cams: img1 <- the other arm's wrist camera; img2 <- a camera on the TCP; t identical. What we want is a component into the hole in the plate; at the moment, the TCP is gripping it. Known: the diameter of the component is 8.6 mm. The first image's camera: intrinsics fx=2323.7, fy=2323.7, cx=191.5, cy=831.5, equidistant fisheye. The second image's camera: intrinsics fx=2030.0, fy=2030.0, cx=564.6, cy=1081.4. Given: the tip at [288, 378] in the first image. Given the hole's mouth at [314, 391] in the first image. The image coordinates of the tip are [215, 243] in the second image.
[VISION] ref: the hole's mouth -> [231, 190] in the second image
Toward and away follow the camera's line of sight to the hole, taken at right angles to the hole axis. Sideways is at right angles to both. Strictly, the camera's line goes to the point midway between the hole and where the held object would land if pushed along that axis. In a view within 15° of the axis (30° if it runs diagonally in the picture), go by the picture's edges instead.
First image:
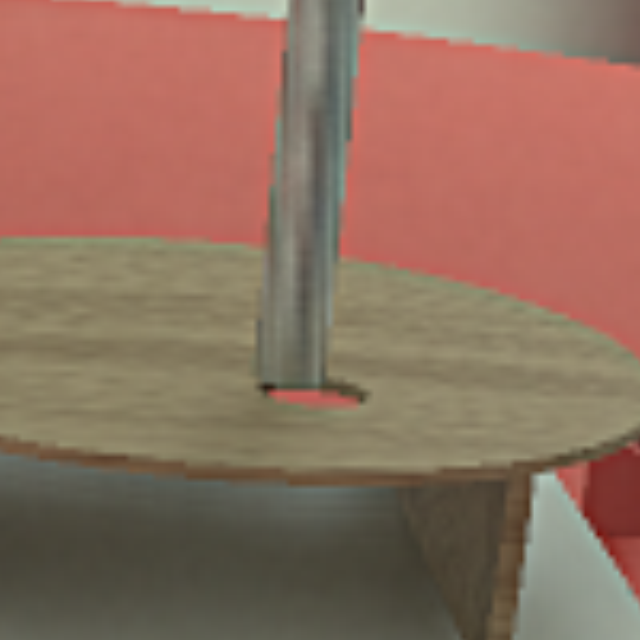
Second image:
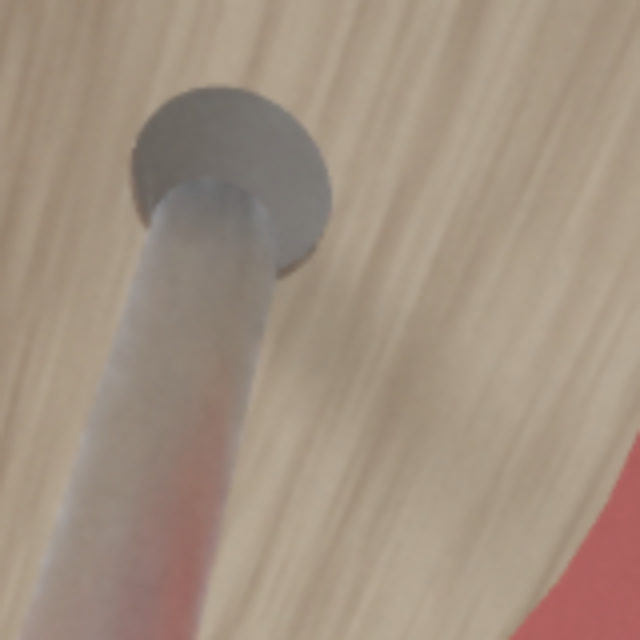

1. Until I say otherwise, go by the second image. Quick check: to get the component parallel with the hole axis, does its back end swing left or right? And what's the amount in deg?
0°
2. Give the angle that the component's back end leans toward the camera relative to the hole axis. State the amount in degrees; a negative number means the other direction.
0
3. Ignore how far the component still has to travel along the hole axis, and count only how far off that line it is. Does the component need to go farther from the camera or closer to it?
Closer to the camera, by 3.2 mm.
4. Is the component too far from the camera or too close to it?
Too far from the camera, by 3.2 mm.
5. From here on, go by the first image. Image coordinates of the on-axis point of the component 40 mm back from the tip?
[321, 44]
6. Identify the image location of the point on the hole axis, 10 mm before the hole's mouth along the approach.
[322, 310]
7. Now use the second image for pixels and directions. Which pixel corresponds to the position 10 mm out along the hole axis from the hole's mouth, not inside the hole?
[211, 261]
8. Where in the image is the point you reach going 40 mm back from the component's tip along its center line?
[122, 591]
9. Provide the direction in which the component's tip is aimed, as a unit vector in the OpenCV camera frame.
[0.01, -0.74, 0.67]
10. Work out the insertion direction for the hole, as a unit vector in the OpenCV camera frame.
[0.01, -0.74, 0.67]
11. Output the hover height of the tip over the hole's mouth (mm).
1.4 mm
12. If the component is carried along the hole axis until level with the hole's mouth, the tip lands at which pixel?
[218, 234]
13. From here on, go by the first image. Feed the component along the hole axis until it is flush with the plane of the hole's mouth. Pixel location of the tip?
[287, 389]
